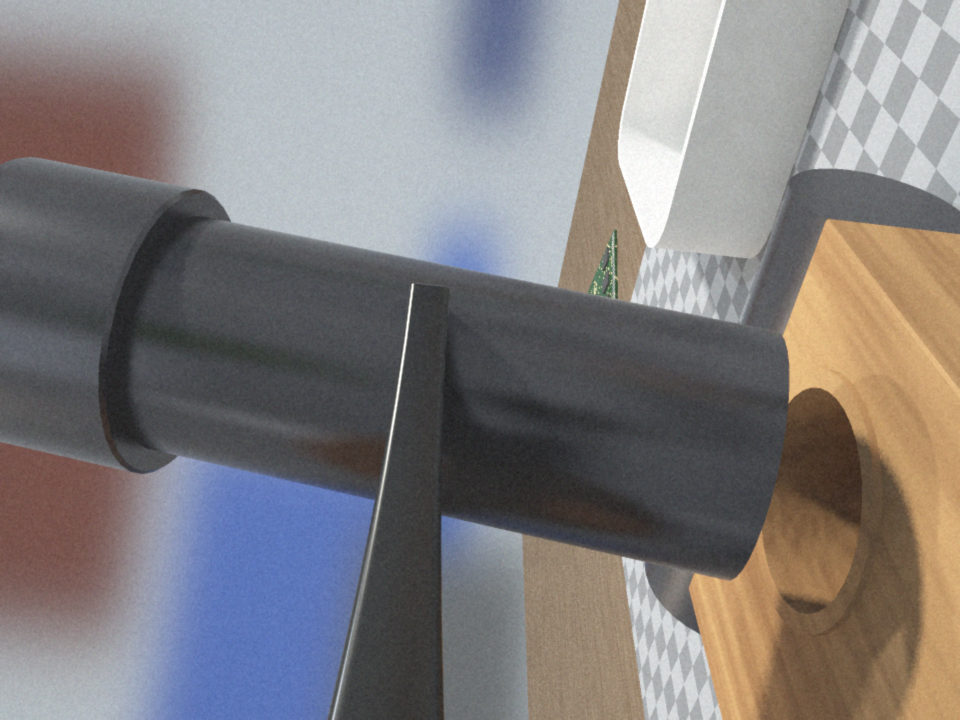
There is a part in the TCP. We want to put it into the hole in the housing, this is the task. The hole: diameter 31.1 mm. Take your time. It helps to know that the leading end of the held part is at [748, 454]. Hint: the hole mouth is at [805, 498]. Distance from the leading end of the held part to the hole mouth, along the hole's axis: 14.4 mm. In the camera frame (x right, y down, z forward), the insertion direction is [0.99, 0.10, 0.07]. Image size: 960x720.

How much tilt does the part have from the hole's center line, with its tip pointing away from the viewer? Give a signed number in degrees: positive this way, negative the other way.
-9

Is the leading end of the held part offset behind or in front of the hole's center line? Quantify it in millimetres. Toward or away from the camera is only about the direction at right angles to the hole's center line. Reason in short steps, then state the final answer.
Tip at [748, 454], hole at [805, 498]
Gap along the axis ≈ 14.4 mm
Pushed straight in, it lands at [862, 465]
Its miss has a component of 55.2 px toward the viewer
Scale that way ≈ 3.64 px/mm
Offset = 55.2 / 3.64 = 15.2 mm
Answer: 15.2 mm in front

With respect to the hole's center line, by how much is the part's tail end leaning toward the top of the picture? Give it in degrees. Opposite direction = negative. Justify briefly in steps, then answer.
Tip at [748, 454]
50 mm back along its center line: [353, 370]
If it were straight, that would be at [335, 414]
The difference has a component of 48.8 px toward the top of the picture
At about 8.17 px/mm, that's 48.8 / 8.17 = 6.0 mm
Its tail end leans asin(6.0 / 50) = 7° that way, so its tip points toward the bottom of the picture
Answer: 7
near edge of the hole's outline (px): [861, 506]
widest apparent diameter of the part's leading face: 253 px
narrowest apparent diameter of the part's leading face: 57 px
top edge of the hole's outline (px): [811, 387]
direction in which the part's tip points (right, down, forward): [0.97, 0.20, -0.09]
